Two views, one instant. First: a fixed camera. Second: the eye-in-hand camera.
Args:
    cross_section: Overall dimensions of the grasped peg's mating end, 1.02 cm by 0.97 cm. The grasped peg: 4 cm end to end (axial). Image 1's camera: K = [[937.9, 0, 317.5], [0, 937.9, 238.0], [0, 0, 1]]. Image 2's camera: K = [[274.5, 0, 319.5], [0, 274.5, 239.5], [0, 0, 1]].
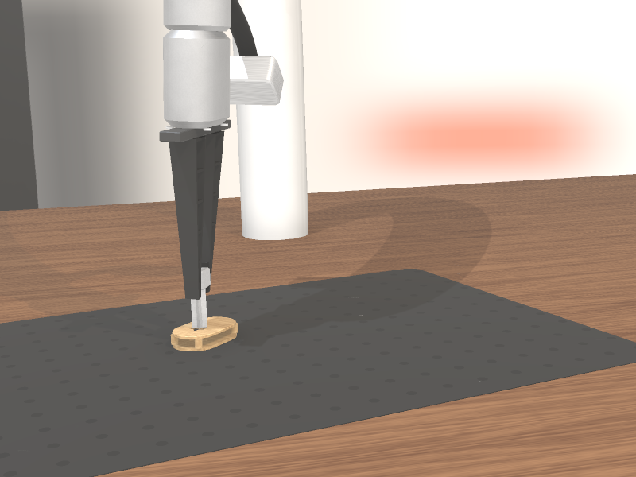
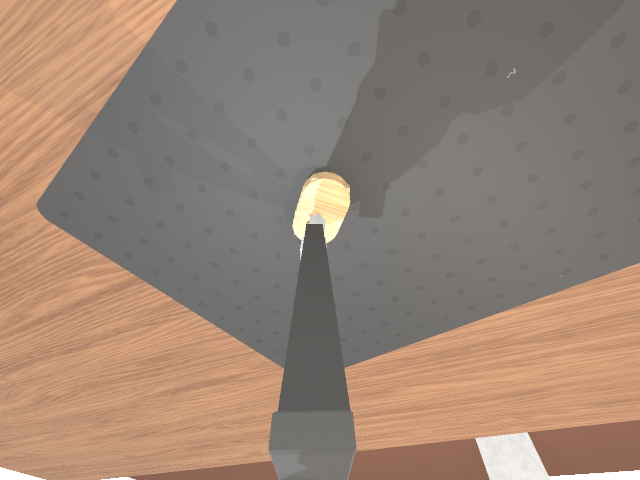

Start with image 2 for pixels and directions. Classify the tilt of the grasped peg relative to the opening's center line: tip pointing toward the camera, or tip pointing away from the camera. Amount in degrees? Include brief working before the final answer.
Tip at (317, 219)
10 mm back along its center line: (316, 227)
If it were straight, that would be at (316, 227)
The difference has a component of 0.1 px away from the camera
At about 1.32 px/mm, that's 0.1 / 1.32 = 0.1 mm
Its tail end leans asin(0.1 / 10) = 1° that way, so its tip points toward the camera
Final answer: toward, 1°
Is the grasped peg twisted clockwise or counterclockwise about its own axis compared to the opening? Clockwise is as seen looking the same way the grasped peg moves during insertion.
counterclockwise
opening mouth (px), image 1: (197, 327)
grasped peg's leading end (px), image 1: (200, 327)
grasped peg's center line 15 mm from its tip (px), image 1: (198, 305)
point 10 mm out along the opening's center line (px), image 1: (197, 313)
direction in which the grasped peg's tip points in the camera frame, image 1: [0.03, 0.98, 0.19]
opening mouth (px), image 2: (315, 220)
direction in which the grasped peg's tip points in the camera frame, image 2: [0.04, -0.61, 0.79]
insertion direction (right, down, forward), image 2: [0.04, -0.60, 0.80]
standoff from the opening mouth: 0.2 mm
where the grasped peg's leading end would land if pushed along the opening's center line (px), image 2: (317, 218)
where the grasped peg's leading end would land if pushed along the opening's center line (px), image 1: (200, 327)
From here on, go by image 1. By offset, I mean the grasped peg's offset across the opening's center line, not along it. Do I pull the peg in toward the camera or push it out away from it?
Pull it in toward the camera, 1.2 mm.
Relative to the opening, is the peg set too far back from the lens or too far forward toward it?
Too far back from the lens, 1.2 mm.
